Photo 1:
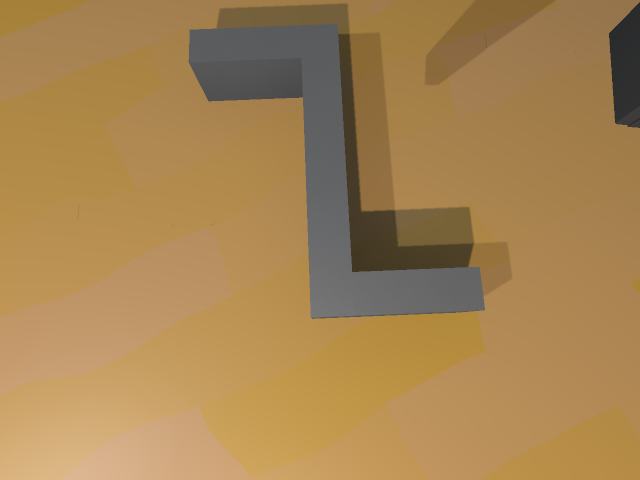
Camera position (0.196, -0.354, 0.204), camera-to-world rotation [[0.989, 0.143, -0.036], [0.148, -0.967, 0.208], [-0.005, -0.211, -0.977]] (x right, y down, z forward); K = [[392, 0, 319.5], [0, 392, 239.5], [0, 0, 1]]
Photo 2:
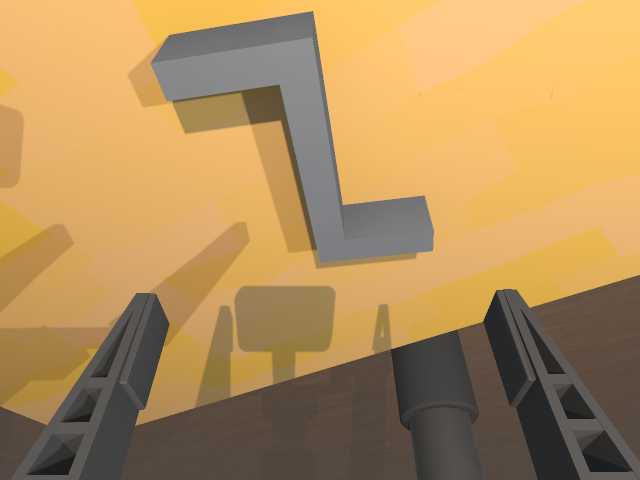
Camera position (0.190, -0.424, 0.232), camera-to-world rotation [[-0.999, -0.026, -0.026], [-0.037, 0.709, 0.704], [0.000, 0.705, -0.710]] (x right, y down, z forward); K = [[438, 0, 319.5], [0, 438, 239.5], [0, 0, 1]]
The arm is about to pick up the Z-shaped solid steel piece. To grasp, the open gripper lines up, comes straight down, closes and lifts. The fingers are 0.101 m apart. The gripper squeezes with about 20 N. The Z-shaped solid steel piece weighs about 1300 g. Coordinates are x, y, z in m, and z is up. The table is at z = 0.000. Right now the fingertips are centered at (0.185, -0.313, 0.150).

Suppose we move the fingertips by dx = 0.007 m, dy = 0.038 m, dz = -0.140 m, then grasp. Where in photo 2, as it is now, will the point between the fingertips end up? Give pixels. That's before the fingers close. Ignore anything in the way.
(309, 155)

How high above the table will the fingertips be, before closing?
0.010 m

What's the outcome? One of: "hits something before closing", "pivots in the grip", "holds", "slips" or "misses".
holds

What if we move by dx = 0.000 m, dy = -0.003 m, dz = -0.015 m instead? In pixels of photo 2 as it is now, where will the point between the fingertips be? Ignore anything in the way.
(325, 265)

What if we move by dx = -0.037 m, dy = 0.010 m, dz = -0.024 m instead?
(423, 274)

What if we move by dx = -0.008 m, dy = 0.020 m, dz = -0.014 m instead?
(345, 309)

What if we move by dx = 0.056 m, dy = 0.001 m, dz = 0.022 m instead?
(120, 372)

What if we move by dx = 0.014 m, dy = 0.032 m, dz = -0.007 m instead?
(284, 342)

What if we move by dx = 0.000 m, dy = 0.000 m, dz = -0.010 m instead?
(325, 281)
